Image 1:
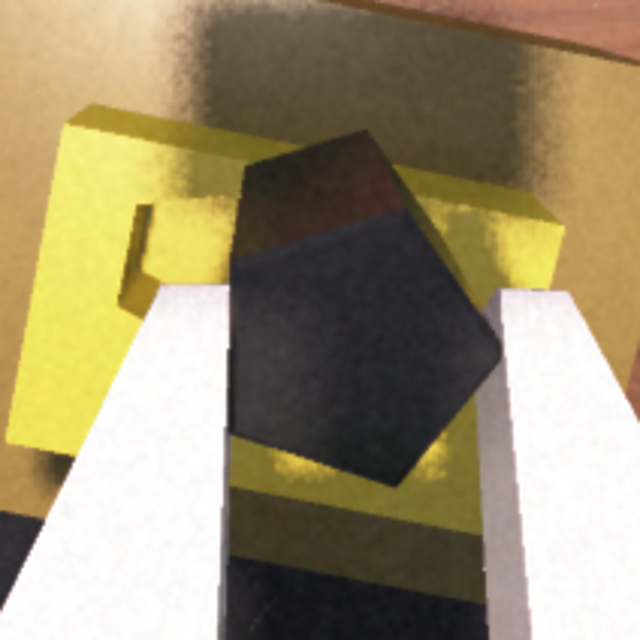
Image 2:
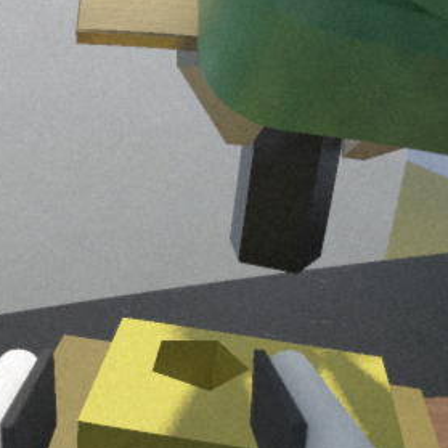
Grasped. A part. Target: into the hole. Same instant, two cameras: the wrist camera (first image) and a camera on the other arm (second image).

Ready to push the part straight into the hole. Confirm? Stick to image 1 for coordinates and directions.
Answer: No. Turn the part 11 degrees clockwise, as seen from its back end. Move the part 0.022 m left and 0.016 m down in the image. Then slide it straight in.
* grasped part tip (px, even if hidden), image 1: (330, 227)
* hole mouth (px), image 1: (198, 270)
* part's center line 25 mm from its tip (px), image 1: (339, 277)
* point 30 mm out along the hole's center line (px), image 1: (183, 328)
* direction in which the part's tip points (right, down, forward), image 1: [0.00, -0.13, 0.99]
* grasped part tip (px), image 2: (273, 254)
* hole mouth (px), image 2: (198, 361)
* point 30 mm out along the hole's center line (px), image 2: (210, 271)
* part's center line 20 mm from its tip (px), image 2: (283, 193)
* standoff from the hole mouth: 0.030 m
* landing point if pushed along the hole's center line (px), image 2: (258, 339)
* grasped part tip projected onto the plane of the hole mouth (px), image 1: (322, 183)
